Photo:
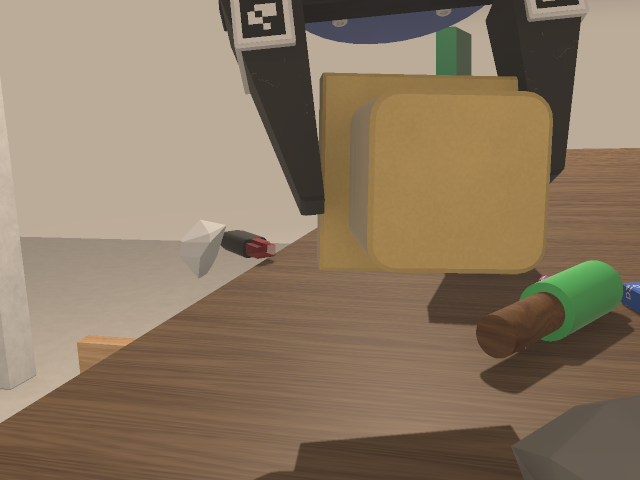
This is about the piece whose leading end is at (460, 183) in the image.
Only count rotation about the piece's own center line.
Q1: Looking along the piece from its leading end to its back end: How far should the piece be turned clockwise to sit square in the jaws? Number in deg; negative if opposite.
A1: -7
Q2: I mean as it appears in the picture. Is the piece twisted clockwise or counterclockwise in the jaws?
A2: clockwise
